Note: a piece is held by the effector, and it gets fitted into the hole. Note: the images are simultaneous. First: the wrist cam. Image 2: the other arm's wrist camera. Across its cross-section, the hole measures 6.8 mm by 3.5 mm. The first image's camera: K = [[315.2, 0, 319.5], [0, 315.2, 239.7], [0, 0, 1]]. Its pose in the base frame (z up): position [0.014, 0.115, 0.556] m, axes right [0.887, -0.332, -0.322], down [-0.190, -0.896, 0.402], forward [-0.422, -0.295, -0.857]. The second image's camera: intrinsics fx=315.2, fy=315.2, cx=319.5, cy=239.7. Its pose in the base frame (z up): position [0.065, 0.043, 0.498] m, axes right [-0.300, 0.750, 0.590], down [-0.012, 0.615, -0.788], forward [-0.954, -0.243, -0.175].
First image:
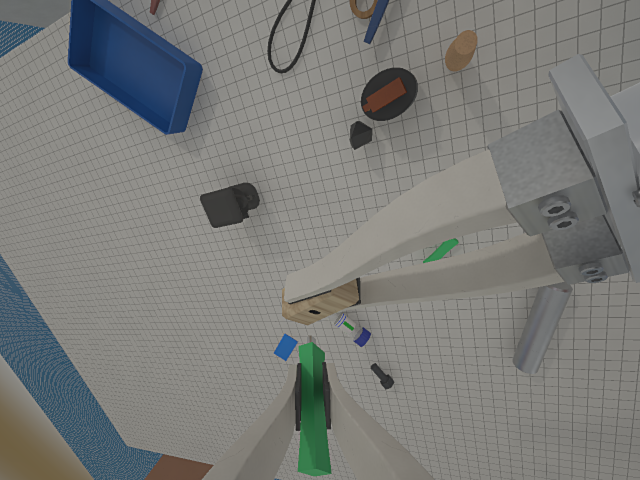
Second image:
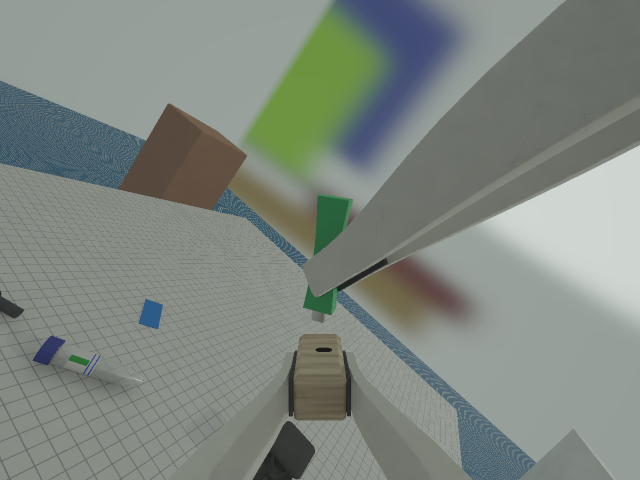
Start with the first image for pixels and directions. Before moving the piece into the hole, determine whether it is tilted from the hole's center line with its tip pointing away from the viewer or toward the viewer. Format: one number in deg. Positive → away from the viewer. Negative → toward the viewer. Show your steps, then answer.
If it were straight, the piece would be seen about 71° from end-on
It's seen about 62° from end-on
Its back end leans 71 - 62 = 9° toward the viewer, so its tip points away from the viewer
=> 9
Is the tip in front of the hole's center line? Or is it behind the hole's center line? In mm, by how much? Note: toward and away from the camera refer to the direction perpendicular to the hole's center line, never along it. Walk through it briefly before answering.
The first image: tip at (311, 338), hole at (314, 312)
The second image: tip at (317, 320), hole at (323, 349)
Let g be the gap along the axis, d the offset away from the first image's camera, and s the offset to the right in the first image
s ≈ -2.2 mm
In the first image it looks 11.8 mm out along the axis: 0.92 g + 0.4 d = 11.8
In the second image it looks -2.5 mm across the axis (right is positive): -0.72 d - 0.69 s = -2.5
Solving: g = 10.4 mm, d = 5.6 mm
=> Behind, 5.6 mm
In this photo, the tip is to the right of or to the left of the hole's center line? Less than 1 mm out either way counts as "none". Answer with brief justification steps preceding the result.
Tip at (311, 338), hole at (314, 312)
Gap along the axis ≈ 10.5 mm
Pushed straight in, it lands at (310, 317)
Its miss has a component of 4.5 px to the left
Scale that way ≈ 2.06 px/mm
Offset = 4.5 / 2.06 = 2.2 mm
=> Left
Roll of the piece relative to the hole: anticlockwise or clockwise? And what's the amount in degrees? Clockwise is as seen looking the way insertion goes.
Clockwise, 18°
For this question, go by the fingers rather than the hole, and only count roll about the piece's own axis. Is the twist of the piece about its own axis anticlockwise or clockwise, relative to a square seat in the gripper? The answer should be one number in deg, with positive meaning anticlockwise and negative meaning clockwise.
28
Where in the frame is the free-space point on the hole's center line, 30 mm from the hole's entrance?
(319, 378)
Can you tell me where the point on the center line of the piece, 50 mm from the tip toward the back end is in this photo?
(314, 466)
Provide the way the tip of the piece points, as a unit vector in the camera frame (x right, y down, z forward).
[-0.04, -0.70, 0.71]
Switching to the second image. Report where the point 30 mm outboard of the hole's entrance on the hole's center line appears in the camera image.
(323, 278)
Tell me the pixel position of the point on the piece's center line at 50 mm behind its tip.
(334, 202)
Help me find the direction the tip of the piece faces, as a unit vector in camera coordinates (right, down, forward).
[-0.13, 0.96, 0.24]
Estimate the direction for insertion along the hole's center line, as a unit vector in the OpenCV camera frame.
[0.00, 0.99, 0.16]
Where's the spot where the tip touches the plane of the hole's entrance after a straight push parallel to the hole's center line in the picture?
(317, 343)
